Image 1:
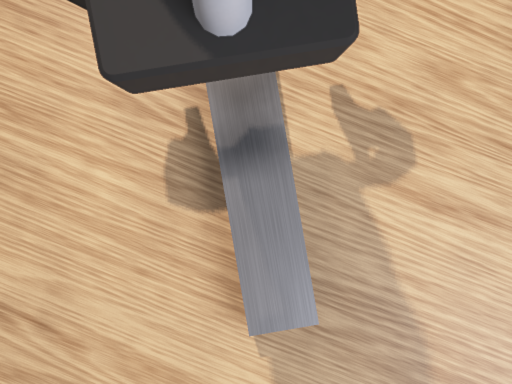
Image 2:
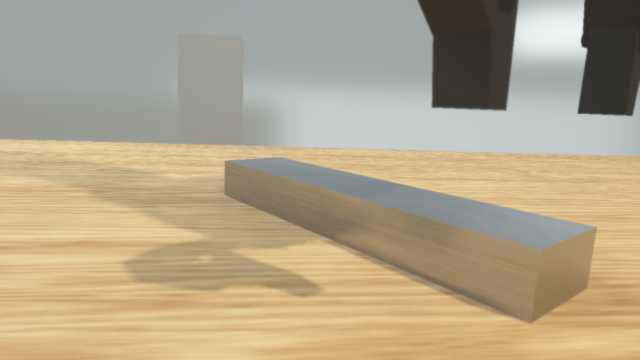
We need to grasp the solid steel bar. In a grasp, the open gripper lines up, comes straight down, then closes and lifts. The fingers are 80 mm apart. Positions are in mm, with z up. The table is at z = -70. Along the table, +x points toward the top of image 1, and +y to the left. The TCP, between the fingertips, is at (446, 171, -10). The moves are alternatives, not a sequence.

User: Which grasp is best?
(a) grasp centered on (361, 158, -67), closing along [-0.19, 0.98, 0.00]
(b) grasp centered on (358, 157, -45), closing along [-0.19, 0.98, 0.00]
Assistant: (a)
